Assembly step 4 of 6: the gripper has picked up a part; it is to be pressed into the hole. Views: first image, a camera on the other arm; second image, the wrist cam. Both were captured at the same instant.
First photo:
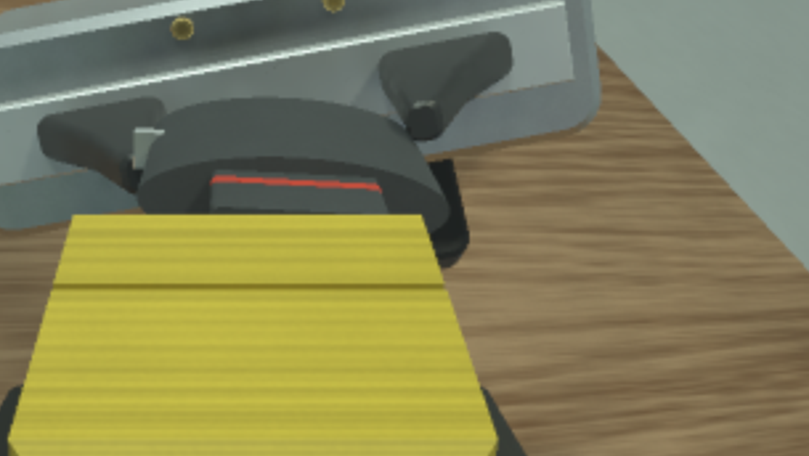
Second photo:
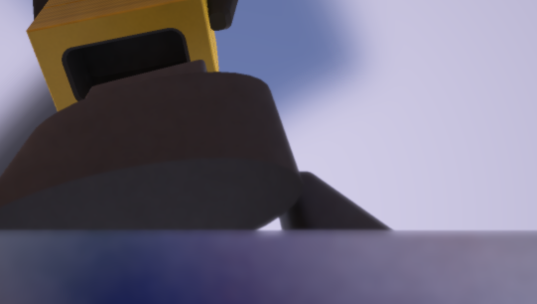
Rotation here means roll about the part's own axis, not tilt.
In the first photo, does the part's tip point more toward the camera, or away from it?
toward
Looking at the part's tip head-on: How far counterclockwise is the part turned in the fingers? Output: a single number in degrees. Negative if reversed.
-13.7
